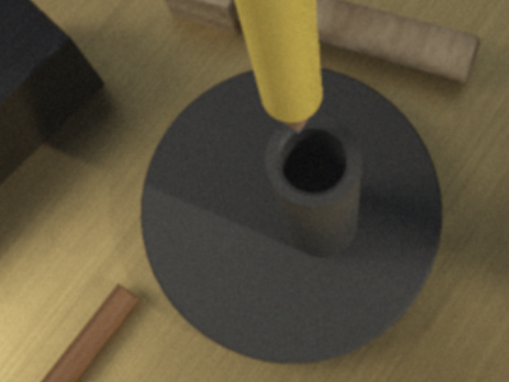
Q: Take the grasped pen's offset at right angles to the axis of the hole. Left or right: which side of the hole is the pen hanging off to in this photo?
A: left

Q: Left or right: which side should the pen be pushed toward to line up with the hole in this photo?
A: right

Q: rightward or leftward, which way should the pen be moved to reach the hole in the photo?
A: rightward

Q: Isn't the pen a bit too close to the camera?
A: No

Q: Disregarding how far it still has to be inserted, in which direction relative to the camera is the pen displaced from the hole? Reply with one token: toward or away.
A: away
